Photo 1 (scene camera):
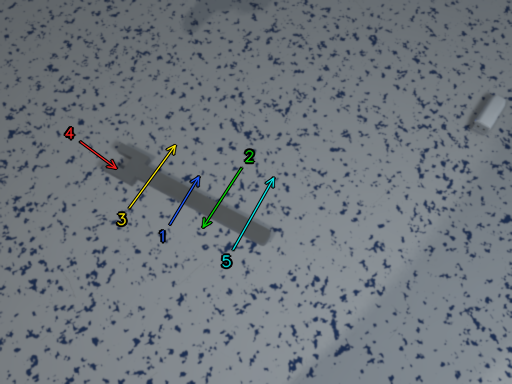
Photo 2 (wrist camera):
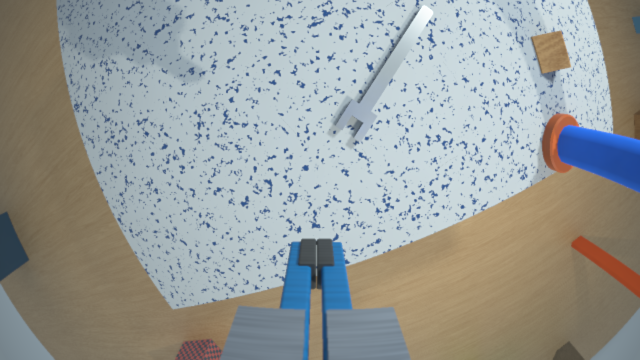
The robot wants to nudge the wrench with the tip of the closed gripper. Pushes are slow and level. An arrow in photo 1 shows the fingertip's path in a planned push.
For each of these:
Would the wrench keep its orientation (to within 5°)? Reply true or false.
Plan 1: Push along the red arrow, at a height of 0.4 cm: true
